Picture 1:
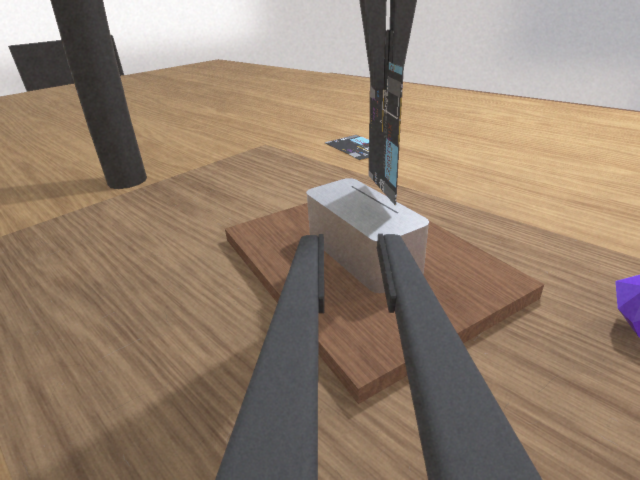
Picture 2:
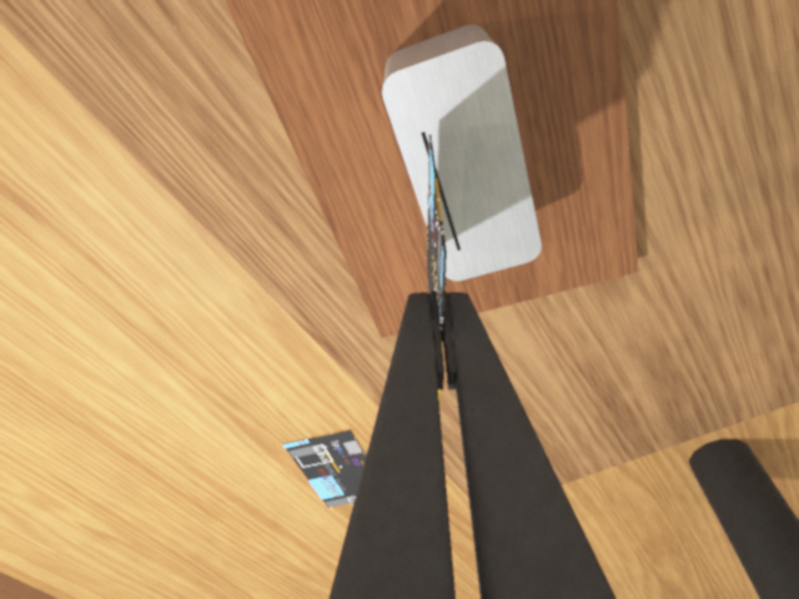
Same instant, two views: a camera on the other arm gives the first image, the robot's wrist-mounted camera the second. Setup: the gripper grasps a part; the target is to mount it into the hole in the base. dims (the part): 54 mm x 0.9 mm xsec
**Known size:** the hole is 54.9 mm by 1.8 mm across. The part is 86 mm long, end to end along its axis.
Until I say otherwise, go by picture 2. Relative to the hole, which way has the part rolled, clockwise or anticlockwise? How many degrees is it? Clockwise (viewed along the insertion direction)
Clockwise, 18 degrees
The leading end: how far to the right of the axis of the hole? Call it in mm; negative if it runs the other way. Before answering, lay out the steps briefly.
Leading end at (428, 201), hole at (442, 195)
Gap along the axis ≈ 6.6 mm
Pushed straight in, it lands at (428, 194)
Its miss has a component of 14.1 px to the left
Scale that way ≈ 2.45 px/mm
Offset = 14.1 / 2.45 = 5.8 mm
Answer: -5.8
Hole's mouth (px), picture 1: (373, 198)
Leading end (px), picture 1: (381, 189)
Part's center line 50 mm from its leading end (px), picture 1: (383, 119)
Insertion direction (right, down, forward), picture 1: [0.05, 0.85, 0.53]
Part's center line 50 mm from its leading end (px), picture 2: (434, 268)
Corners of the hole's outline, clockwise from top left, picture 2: (421, 134), (425, 132), (461, 248), (457, 249)
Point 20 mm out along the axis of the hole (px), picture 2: (445, 217)
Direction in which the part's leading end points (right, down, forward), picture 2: [0.01, -0.58, 0.81]
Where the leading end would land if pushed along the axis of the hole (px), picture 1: (381, 197)
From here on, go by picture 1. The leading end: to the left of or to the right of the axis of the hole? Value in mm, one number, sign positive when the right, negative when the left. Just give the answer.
5.6
